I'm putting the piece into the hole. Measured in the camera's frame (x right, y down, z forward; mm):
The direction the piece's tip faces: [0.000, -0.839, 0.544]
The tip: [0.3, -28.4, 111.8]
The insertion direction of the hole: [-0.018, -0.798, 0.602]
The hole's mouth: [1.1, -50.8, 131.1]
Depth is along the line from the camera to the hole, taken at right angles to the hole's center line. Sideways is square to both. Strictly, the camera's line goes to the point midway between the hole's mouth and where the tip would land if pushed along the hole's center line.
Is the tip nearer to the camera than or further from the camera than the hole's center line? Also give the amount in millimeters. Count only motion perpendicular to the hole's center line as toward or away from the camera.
nearer, 2.0 mm
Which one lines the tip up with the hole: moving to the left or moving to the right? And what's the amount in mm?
right, 1.2 mm
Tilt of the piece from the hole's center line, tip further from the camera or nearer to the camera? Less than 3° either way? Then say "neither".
nearer
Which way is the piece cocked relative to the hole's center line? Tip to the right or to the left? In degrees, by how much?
right, 1°
